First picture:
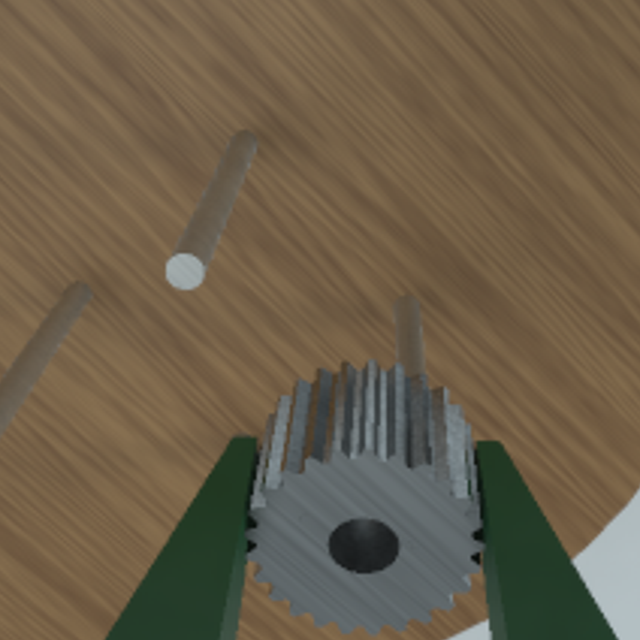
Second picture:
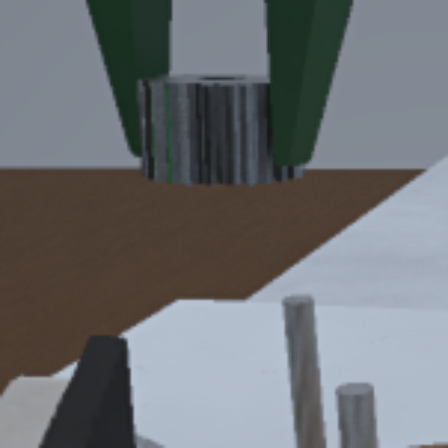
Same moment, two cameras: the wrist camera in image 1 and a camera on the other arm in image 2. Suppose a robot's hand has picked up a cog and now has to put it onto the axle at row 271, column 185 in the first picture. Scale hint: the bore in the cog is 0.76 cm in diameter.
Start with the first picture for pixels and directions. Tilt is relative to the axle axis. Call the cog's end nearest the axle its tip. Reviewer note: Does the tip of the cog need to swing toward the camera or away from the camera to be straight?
The tip needs to swing 5.7° away from the camera.

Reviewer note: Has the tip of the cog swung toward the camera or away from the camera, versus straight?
The tip has swung 5.7° toward the camera.

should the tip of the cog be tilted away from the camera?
yes

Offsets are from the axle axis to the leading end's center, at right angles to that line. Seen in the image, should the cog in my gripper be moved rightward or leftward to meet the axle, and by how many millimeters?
Leftward, 28.9 mm

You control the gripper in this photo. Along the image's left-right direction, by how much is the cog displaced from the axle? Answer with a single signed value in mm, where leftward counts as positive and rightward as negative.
-28.9 mm

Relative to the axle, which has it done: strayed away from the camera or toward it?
away
